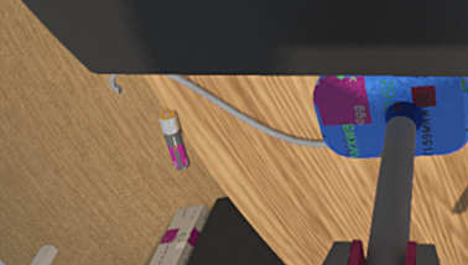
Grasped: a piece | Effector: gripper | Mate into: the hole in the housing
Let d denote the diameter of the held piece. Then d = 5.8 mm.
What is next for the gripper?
It's lined up and straight, so slide it straight in.

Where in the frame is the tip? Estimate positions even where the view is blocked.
(401, 128)

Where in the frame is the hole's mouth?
(403, 119)

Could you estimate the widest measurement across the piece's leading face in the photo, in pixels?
30 px

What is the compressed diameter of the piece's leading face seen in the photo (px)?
24 px

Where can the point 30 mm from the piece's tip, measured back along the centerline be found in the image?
(387, 255)

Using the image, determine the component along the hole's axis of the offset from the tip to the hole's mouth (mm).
3.2 mm

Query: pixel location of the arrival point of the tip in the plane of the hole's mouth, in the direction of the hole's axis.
(402, 118)

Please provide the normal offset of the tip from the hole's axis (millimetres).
0.4 mm
